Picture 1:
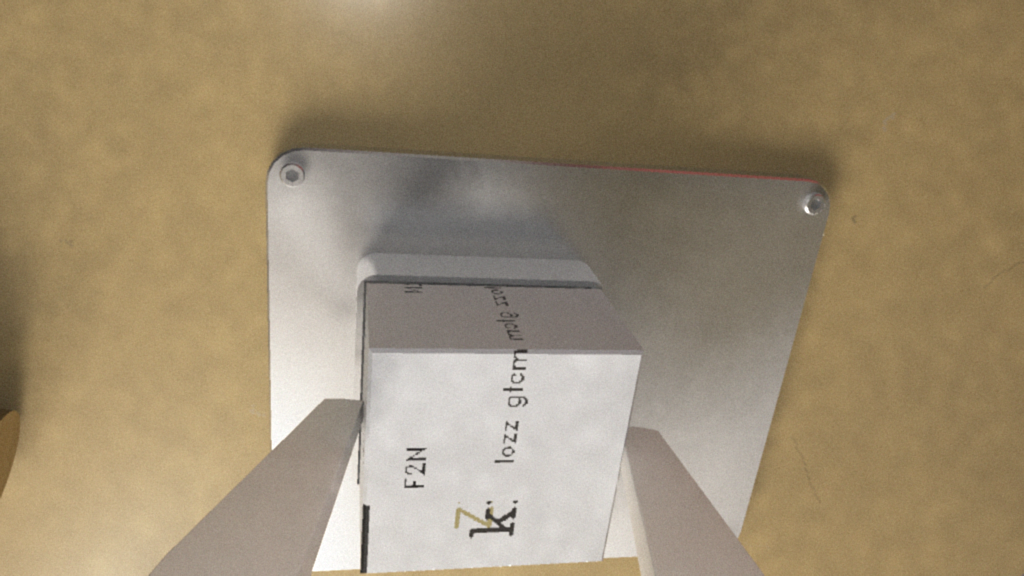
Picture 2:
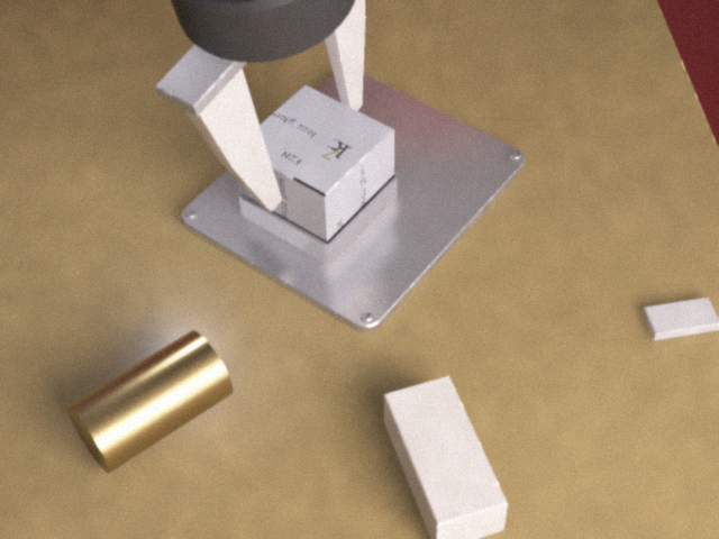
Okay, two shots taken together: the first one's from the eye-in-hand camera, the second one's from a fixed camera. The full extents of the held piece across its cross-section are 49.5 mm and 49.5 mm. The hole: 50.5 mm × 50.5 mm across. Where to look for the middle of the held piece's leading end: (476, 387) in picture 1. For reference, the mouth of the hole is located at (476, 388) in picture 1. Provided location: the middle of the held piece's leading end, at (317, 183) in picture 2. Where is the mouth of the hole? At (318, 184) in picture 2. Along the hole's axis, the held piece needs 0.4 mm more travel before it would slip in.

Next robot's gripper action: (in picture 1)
Shift the held piece 0.5 mm away from the viewer. Then slide it straight in.
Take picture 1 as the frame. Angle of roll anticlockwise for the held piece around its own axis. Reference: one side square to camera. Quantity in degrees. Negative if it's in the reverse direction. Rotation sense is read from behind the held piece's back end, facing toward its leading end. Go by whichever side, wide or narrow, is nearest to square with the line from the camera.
-18
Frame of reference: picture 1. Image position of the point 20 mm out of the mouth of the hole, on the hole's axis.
(489, 440)
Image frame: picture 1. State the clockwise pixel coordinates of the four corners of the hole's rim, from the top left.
(364, 280), (602, 287), (570, 479), (357, 484)
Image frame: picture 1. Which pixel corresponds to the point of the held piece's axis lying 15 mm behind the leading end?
(486, 425)
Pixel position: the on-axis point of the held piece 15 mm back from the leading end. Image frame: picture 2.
(315, 160)
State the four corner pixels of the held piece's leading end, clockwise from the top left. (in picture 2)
(241, 192), (308, 131), (392, 175), (326, 240)
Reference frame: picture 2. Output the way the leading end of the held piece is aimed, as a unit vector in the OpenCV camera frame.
[0.01, 0.64, 0.77]
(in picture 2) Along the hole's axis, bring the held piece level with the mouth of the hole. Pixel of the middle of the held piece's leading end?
(317, 184)
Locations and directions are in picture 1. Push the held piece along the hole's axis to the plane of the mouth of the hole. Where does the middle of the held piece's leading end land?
(476, 386)
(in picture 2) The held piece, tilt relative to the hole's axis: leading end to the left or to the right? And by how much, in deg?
0°
